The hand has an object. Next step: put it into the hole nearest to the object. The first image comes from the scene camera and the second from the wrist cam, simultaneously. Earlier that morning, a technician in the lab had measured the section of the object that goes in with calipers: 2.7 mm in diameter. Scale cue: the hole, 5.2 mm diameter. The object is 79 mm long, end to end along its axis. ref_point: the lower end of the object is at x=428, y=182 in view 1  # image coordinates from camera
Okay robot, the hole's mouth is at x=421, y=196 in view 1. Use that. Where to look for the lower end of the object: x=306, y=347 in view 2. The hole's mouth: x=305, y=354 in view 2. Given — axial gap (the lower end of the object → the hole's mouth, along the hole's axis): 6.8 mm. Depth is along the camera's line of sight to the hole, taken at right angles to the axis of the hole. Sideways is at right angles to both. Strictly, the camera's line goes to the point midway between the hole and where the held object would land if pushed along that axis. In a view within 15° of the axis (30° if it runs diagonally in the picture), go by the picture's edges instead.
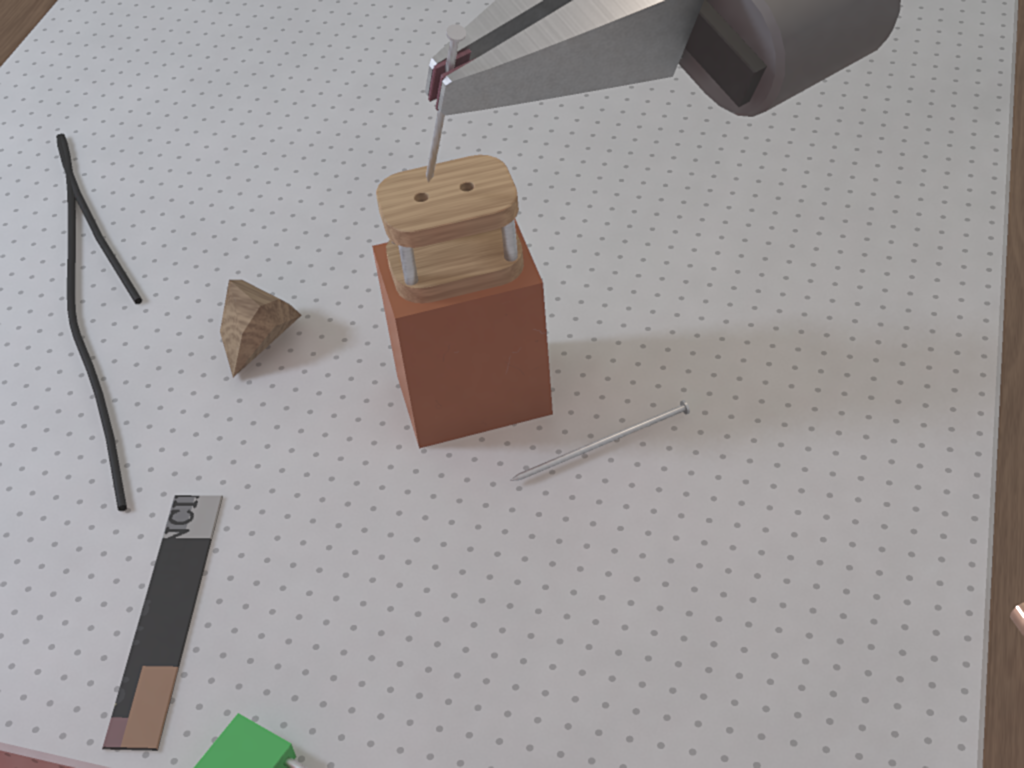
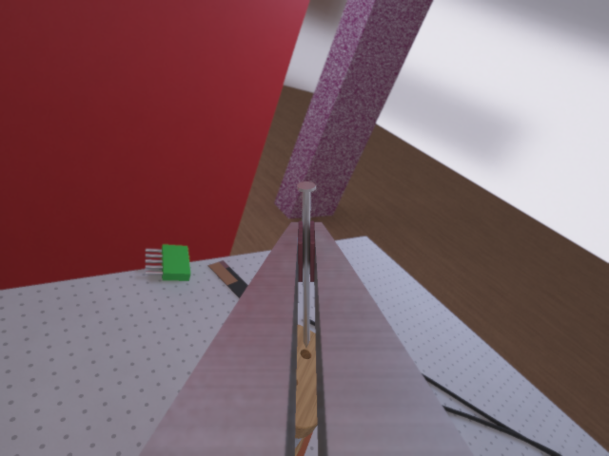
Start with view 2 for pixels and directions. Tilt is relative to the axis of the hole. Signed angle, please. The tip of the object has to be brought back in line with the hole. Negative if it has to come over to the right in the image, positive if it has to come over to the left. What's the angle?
18°
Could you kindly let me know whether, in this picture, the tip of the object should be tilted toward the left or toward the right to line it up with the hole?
The tip should be tilted toward the left.
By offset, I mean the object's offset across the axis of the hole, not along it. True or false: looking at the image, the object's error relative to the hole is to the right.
False
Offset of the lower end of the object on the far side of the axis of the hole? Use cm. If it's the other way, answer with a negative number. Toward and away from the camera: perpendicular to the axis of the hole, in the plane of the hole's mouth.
-0.32
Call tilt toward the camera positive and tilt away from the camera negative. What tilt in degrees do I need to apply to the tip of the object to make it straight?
+9°
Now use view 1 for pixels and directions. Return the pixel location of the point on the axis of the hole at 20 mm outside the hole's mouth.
x=414, y=152
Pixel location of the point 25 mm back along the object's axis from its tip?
x=436, y=139
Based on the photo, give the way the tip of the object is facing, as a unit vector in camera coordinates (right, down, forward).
[-0.16, 0.45, 0.88]
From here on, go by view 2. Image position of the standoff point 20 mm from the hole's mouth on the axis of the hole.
x=321, y=325
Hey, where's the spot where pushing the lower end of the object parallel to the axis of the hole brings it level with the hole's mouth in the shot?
x=301, y=357
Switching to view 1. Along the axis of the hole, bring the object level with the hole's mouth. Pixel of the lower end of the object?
x=430, y=197
